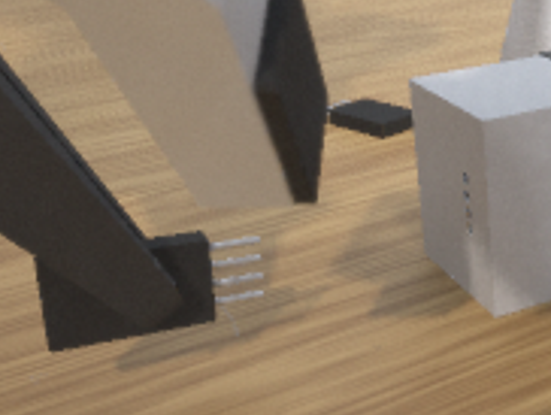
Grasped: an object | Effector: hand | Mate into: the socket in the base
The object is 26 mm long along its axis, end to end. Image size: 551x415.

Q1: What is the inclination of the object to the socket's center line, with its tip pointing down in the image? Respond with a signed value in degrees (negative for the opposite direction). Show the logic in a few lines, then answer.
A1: Tip at [261, 267]
20 mm back along its center line: [93, 295]
If it were straight, that would be at [95, 308]
The difference has a component of 13.1 px up in the image
At about 8.36 px/mm, that's 13.1 / 8.36 = 1.6 mm
Its back end leans asin(1.6 / 20) = 5° that way, so its tip points down in the image
=> 5
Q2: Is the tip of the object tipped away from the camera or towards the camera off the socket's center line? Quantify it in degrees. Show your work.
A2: If it were straight, the object would be seen about 80° from end-on
It's seen about 78° from end-on
Its back end leans 80 - 78 = 2° towards the camera, so its tip points away from the camera
=> 2 degrees away
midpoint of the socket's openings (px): [467, 203]
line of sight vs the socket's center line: 68 degrees
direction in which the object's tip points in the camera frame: [0.87, -0.15, 0.47]
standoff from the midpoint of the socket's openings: 29.1 mm
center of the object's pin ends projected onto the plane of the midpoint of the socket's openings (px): [464, 216]
